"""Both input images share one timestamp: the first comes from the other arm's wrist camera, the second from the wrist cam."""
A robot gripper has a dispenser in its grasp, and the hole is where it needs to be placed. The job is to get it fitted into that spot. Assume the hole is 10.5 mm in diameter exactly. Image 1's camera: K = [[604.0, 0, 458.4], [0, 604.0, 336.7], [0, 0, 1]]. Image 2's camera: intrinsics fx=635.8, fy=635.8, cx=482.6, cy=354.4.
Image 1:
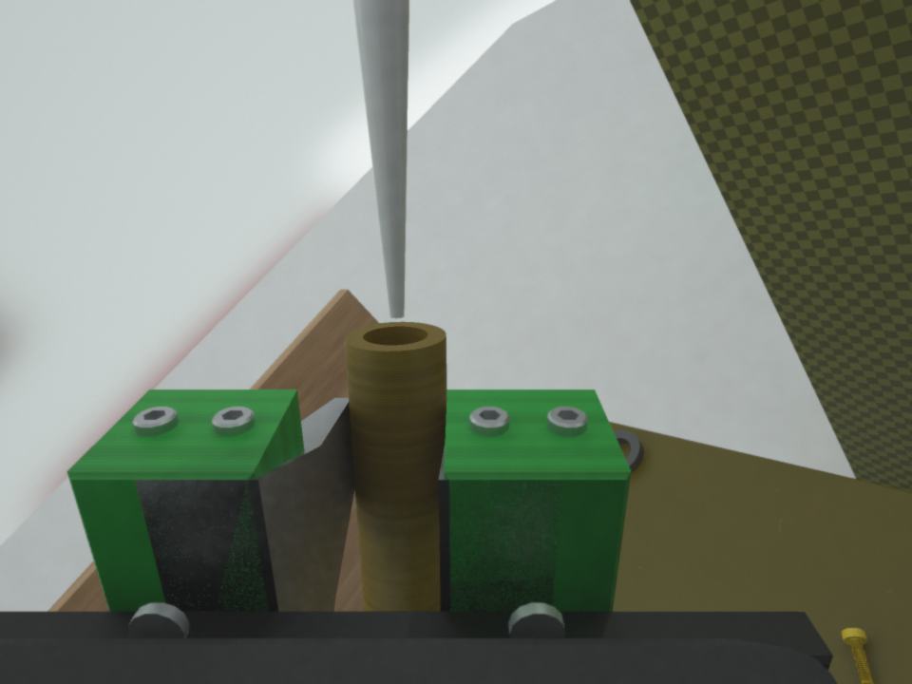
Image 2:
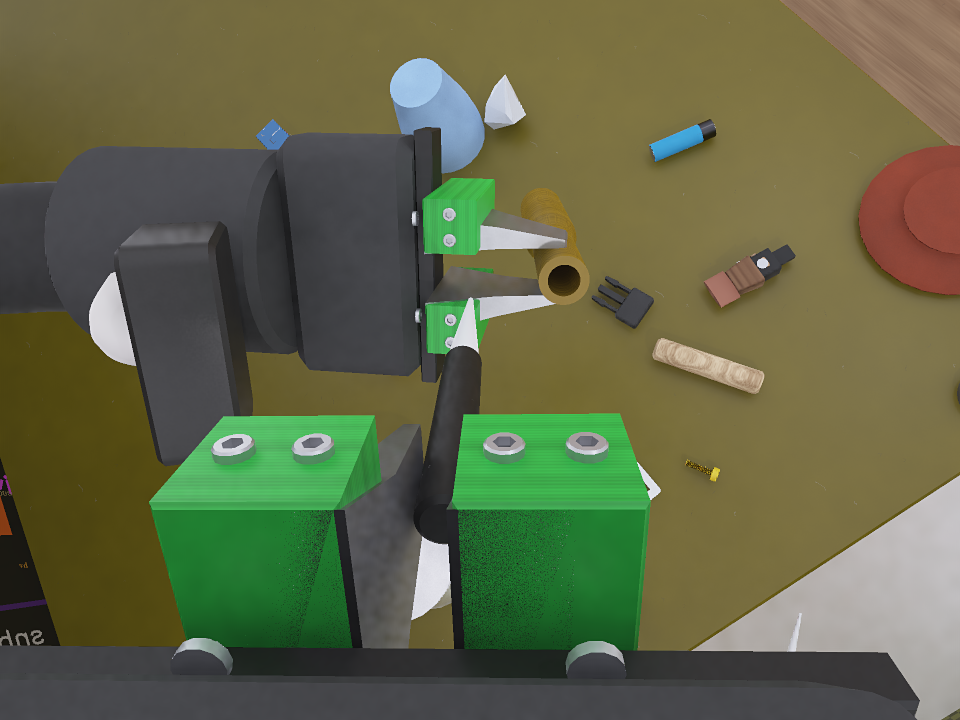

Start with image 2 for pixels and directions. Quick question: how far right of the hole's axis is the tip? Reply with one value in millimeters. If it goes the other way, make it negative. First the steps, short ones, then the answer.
Tip at (470, 300), hole at (564, 280)
Gap along the axis ≈ 11.0 mm
Pushed straight in, it lands at (472, 289)
Its miss has a component of 92.2 px left
Scale that way ≈ 3.11 px/mm
Offset = 92.2 / 3.11 = 29.6 mm
Answer: -29.6

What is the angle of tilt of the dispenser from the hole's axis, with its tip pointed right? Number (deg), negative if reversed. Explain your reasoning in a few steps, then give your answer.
Tip at (470, 300)
50 mm back along its center line: (463, 361)
If it were straight, that would be at (460, 363)
The difference has a component of 2.9 px right
At about 4.23 px/mm, that's 2.9 / 4.23 = 0.7 mm
Its tail end leans asin(0.7 / 50) = 1° that way, so its tip points left
Answer: -1

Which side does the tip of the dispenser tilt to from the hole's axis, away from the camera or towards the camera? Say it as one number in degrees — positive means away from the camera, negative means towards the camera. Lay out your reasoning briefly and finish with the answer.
If it were straight, the dispenser would be seen about 18° from end-on
It's seen about 17° from end-on
Its tail end leans 18 - 17 = 1° towards the camera, so its tip points away from the camera
Answer: 1

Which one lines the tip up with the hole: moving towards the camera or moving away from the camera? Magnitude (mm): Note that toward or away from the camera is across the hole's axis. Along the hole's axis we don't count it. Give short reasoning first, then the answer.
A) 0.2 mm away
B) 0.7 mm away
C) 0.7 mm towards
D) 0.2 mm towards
Image 2: tip at (470, 300), hole at (564, 280)
Image 1: tip at (397, 316), hole at (395, 335)
Let g be the gap along the axis, d the offset away from image 2's camera, and s the offset to the right in image 2
s ≈ -29.7 mm
In image 2 it looks -3.4 mm out along the axis: 0.28 g + 0.93 d + 0.24 s = -3.4
In image 1 it looks 2.0 mm out along the axis: 0.96 g + 0.29 s = 2.0
Solving: g = 11.1 mm, d = 0.7 mm
Answer: C
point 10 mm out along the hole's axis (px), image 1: (393, 274)
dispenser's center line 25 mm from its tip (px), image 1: (384, 69)
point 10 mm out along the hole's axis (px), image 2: (566, 289)
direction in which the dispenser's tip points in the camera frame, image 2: [0.02, -0.37, 0.93]
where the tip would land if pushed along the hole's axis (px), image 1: (401, 409)
